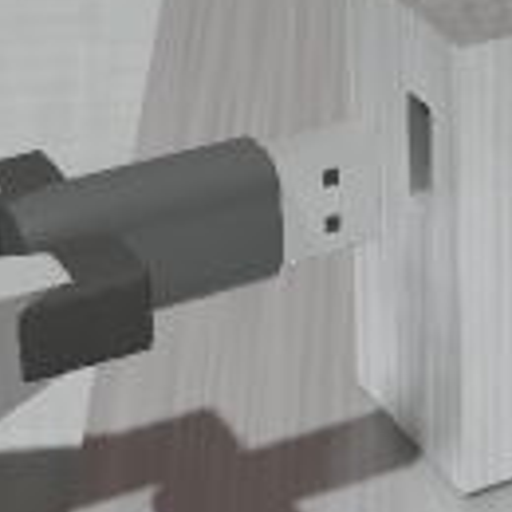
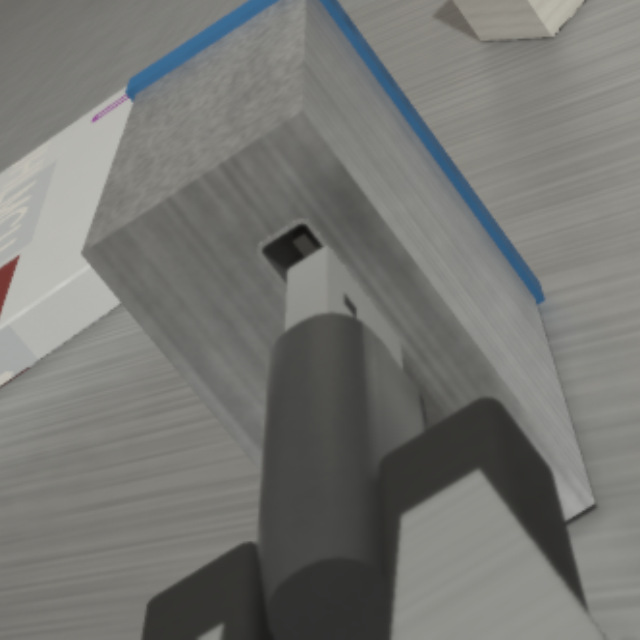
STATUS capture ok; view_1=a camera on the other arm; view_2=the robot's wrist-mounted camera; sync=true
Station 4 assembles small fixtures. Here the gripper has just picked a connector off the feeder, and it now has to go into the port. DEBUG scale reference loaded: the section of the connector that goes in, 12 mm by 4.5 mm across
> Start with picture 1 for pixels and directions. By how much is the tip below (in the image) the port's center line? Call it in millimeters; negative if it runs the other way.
1.2

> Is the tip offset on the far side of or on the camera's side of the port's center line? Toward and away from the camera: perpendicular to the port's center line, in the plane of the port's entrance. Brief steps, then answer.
Picture 1: tip at [372, 178], port at [420, 153]
Picture 2: tip at [344, 304], port at [319, 283]
Let g be the gap along the axis, d the offset away from picture 1's camera, and s the offset downward in picture 1
s ≈ 1.2 mm
In picture 1 it looks 5.3 mm out along the axis: 0.92 g + 0.4 d = 5.3
In picture 2 it looks 1.9 mm out along the axis: 0.51 g + 0.78 d + 0.36 s = 1.9
Solving: g = 6.9 mm, d = -2.6 mm
Answer: camera's side
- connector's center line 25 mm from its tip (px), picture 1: [141, 238]
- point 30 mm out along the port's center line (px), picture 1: [149, 222]
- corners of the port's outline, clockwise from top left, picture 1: [407, 88], [431, 108], [432, 217], [409, 196]
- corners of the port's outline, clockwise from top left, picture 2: [259, 249], [303, 220], [377, 317], [333, 344]
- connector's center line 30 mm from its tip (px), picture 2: [352, 548]
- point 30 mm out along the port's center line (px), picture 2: [318, 502]
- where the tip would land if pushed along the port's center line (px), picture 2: [343, 264]
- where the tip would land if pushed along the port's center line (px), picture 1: [433, 162]

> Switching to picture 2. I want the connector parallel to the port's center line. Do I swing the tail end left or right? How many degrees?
0°
